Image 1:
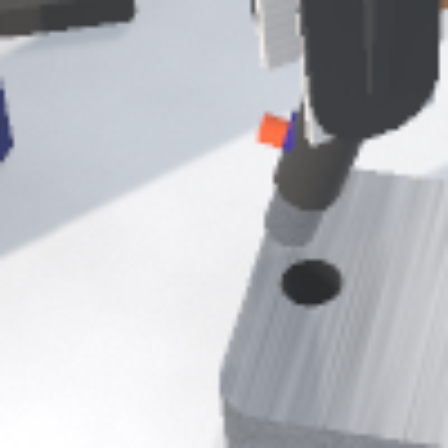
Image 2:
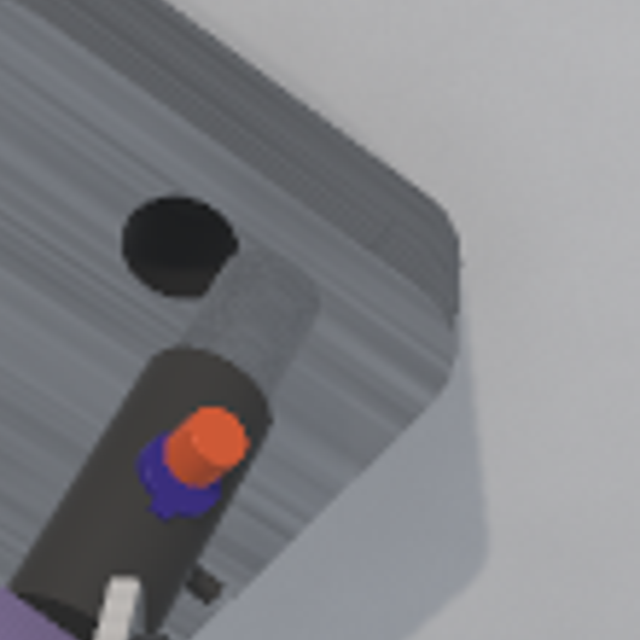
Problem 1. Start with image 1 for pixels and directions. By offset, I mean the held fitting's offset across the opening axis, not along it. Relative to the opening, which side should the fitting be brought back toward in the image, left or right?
Right
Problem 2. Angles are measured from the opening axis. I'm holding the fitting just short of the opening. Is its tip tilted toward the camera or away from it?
Away from the camera.
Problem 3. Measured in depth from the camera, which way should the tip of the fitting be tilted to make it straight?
Toward the camera
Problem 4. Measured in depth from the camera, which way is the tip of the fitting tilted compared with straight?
Away from the camera
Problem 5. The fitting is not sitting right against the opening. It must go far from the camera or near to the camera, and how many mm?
Near to the camera, by 8.6 mm.
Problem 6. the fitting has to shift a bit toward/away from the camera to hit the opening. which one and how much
toward, 8.6 mm
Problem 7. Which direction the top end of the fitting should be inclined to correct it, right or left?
It should be inclined to the left.
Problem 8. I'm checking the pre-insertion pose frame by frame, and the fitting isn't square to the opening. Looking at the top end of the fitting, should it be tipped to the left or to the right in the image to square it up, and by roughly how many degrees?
To the left, about 14°
